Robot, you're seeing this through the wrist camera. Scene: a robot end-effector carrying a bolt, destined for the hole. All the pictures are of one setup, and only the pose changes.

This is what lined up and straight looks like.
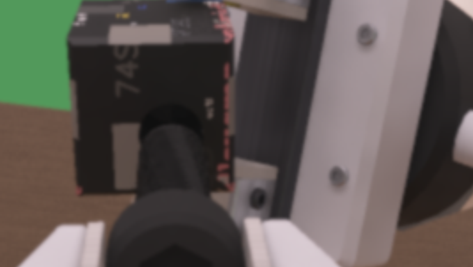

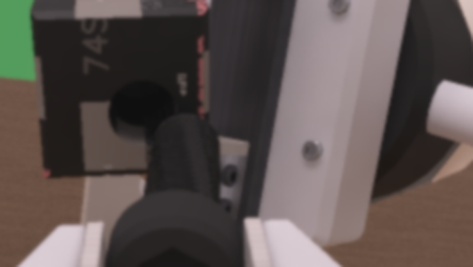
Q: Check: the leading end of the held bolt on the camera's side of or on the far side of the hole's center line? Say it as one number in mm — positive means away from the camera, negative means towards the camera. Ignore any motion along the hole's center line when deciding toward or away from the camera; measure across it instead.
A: 5
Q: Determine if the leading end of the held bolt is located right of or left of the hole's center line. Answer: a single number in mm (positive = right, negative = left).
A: 7
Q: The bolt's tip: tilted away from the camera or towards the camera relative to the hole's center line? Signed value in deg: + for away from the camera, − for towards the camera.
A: 0
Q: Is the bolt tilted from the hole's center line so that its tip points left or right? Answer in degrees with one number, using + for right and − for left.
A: 6
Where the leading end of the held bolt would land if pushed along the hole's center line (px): (184, 133)

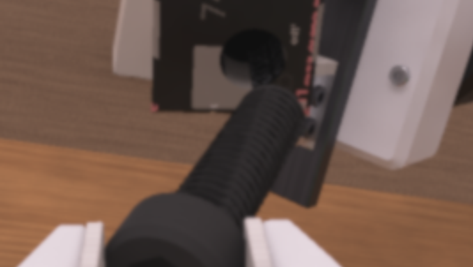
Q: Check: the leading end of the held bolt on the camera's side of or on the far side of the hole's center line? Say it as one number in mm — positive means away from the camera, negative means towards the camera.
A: 2
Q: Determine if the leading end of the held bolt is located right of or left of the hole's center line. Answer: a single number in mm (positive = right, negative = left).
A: 2
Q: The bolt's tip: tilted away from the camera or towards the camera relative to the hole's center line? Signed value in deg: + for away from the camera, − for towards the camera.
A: 5
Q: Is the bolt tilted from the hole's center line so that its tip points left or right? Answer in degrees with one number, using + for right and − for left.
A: 22
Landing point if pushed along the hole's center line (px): (264, 65)

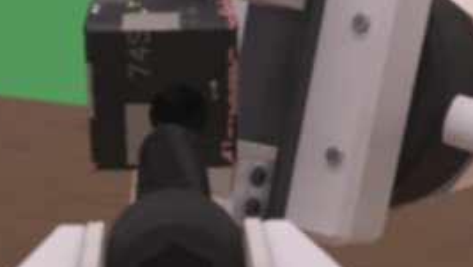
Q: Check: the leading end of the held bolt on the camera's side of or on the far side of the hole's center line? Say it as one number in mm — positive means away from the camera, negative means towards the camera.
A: -1
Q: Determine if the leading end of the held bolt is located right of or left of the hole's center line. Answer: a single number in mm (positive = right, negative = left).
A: -2
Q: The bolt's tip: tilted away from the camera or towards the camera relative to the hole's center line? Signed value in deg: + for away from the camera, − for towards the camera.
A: 0
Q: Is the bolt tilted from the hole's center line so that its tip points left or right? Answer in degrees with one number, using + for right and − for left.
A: 0
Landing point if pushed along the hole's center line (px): (169, 109)

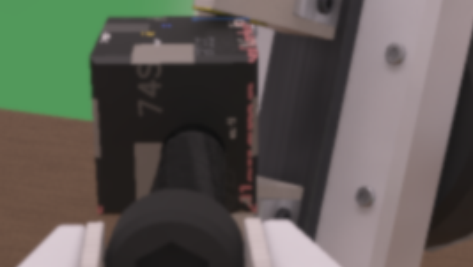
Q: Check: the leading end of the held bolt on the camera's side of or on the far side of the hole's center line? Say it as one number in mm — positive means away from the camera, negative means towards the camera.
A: -2
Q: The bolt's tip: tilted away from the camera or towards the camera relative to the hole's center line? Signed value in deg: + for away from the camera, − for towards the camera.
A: 1
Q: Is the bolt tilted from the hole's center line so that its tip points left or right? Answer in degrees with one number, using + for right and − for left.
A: 3
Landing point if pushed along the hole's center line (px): (193, 147)

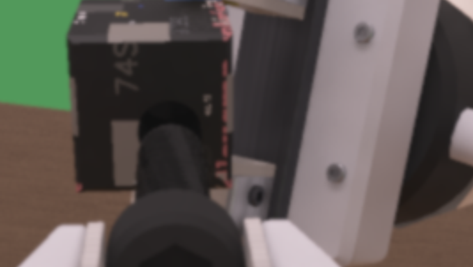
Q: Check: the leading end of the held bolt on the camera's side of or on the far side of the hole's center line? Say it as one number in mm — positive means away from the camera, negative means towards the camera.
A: 0
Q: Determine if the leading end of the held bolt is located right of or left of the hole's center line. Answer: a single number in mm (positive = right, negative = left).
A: 0
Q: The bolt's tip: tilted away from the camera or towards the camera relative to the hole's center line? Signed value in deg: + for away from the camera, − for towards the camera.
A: 0
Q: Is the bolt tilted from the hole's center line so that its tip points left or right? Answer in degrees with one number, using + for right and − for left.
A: 0
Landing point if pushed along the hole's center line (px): (170, 131)

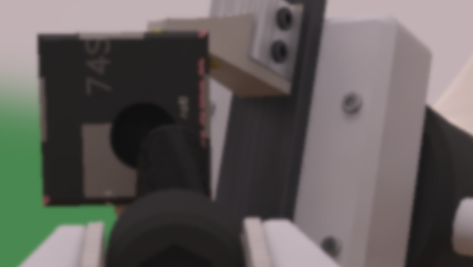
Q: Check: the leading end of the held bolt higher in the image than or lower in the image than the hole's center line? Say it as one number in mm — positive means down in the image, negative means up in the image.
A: 3
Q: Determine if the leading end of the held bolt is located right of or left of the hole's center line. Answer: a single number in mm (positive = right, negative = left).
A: 5
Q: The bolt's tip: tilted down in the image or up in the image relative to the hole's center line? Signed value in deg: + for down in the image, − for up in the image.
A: -18
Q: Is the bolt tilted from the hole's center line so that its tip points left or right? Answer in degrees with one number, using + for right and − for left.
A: -1
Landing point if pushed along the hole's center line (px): (171, 155)

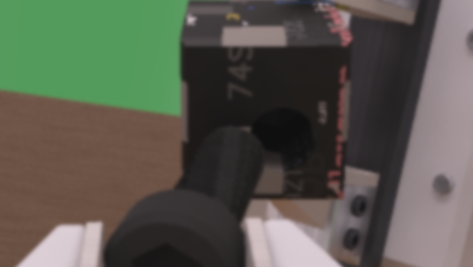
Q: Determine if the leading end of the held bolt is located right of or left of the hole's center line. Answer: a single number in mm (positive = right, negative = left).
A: -9
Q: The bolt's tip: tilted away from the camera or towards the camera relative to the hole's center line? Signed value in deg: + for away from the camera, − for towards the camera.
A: 1
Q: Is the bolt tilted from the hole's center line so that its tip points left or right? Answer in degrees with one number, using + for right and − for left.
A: 10
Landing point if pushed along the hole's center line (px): (232, 142)
